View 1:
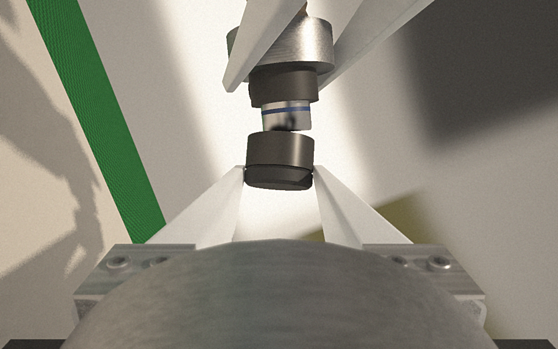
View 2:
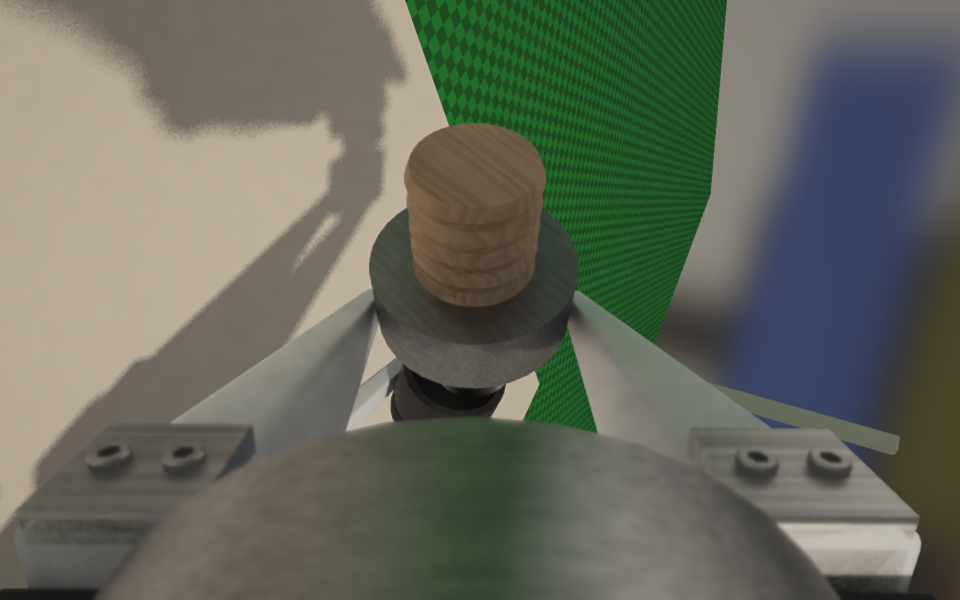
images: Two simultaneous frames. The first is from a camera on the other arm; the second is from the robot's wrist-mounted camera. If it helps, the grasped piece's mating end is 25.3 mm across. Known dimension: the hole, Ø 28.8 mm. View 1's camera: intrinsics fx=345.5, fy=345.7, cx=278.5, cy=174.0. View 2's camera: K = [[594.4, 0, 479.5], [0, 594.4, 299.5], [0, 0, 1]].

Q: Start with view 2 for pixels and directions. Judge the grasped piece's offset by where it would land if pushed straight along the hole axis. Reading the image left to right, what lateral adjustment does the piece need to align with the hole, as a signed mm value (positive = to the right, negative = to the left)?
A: -3.9 mm
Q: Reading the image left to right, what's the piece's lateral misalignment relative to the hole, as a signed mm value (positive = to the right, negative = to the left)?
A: +3.9 mm
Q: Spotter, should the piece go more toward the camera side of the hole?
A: Yes
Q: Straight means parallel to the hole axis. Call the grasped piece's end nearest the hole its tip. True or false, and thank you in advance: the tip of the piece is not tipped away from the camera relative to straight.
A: False
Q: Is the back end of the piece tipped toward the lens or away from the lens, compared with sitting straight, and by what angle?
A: Toward the lens, 10.1°
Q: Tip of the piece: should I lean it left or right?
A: Left.
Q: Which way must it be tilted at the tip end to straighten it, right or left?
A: left
